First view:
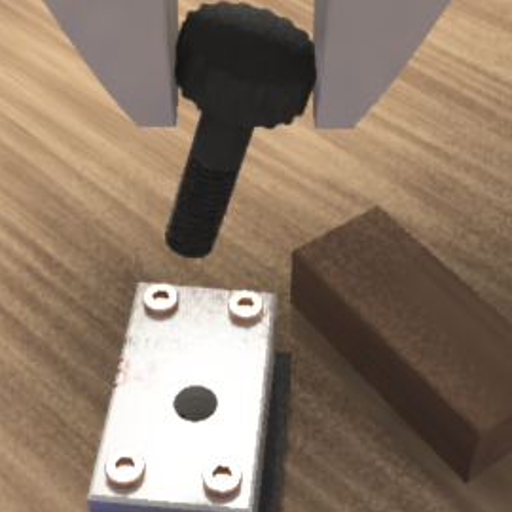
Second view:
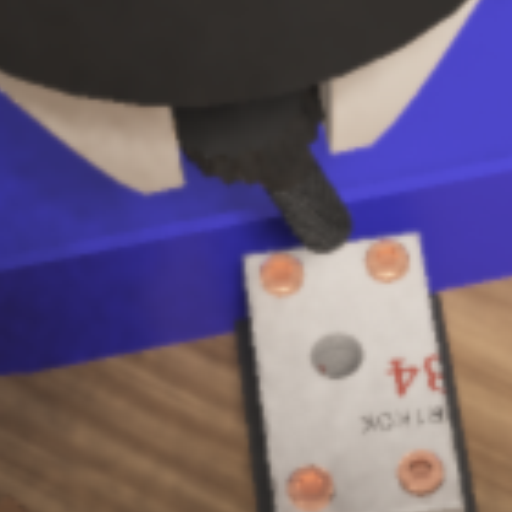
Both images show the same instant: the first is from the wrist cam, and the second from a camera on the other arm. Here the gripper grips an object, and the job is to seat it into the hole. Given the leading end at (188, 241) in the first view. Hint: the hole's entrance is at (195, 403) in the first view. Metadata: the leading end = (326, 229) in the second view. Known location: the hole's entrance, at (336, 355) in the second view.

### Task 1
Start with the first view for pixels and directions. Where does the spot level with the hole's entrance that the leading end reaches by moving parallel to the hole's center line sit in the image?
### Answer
(195, 386)

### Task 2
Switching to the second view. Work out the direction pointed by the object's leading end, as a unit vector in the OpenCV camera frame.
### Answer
[0.26, 0.31, 0.91]

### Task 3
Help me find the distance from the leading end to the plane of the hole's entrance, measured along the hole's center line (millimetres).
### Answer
37.9 mm

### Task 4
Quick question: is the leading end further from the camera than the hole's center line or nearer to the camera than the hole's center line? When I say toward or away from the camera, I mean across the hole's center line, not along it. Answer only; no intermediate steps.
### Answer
Nearer

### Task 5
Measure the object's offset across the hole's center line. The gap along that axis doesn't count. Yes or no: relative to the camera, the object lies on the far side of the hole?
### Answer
No

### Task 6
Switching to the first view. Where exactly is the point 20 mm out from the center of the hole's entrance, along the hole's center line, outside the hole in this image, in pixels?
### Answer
(192, 332)

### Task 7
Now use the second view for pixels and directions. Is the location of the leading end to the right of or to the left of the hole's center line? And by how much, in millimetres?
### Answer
Right, 0.6 mm

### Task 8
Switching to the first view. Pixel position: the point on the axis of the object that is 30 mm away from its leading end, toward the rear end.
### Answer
(238, 85)

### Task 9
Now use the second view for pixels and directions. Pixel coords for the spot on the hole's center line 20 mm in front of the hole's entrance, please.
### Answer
(328, 281)

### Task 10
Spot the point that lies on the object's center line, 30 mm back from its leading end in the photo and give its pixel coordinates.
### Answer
(253, 117)

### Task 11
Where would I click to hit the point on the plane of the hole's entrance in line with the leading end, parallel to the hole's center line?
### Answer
(342, 375)

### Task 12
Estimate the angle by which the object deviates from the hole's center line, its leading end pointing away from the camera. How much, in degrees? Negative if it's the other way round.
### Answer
5

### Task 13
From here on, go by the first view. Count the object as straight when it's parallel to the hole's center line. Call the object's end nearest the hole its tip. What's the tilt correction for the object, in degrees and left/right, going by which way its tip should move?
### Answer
15° right

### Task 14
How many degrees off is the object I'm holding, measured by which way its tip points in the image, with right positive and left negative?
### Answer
-15°
